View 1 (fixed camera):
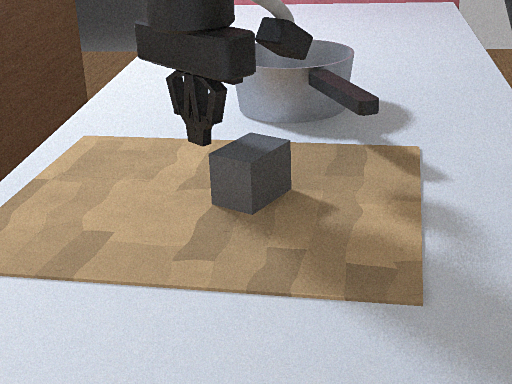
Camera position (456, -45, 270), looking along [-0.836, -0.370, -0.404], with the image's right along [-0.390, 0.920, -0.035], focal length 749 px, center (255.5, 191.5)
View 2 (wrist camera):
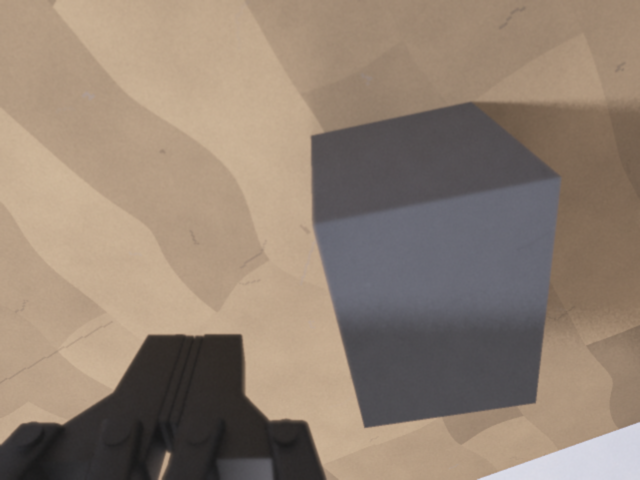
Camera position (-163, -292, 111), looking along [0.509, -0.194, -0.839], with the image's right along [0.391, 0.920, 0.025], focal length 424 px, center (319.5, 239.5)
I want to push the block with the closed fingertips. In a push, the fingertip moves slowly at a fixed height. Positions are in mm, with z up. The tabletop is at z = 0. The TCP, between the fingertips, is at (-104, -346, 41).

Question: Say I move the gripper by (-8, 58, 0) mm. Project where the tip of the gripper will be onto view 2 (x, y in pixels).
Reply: (426, 241)

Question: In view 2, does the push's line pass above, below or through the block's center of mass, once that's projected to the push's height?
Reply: Above it

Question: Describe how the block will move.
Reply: It slides, and turns clockwise by about 45° (seen from above).

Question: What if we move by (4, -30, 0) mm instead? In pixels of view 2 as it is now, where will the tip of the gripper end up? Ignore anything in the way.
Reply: (103, 394)

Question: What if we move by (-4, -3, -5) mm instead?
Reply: (183, 327)

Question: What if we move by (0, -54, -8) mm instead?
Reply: (34, 385)
